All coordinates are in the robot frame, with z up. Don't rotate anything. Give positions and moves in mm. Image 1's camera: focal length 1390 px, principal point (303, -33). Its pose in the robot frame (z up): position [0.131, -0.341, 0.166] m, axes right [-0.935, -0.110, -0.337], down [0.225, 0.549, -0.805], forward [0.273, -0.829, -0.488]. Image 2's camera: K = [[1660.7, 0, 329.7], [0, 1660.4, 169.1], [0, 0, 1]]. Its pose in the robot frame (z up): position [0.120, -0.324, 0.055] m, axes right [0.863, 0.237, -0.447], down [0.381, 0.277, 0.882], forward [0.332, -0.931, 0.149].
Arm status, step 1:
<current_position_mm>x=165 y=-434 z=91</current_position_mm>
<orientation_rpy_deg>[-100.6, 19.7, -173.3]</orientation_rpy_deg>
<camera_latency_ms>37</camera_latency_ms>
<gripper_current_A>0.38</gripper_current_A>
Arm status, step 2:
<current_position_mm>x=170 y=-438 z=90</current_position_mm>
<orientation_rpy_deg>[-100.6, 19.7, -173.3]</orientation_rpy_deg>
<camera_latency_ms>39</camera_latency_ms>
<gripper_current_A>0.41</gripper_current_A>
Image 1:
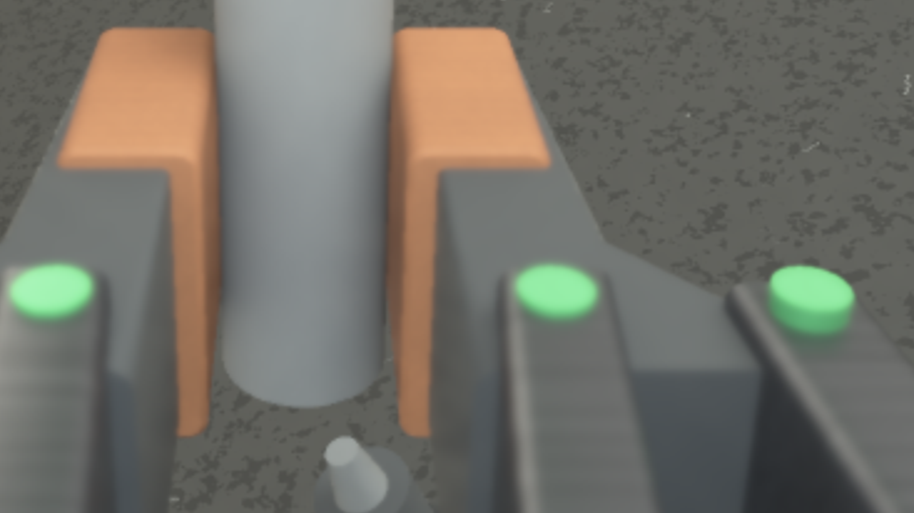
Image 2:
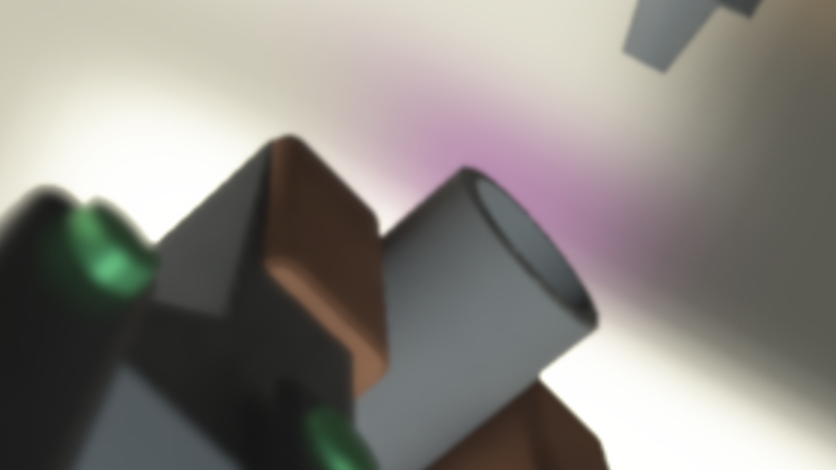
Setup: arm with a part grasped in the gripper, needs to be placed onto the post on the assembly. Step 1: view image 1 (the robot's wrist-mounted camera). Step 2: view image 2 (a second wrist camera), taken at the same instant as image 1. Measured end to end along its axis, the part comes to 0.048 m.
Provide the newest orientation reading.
[-100.6, 19.7, -173.3]

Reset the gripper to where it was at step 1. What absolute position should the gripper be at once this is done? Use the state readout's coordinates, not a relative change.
x=165 y=-434 z=91

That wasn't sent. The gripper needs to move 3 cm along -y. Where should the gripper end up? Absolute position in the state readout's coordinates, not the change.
x=170 y=-468 z=90
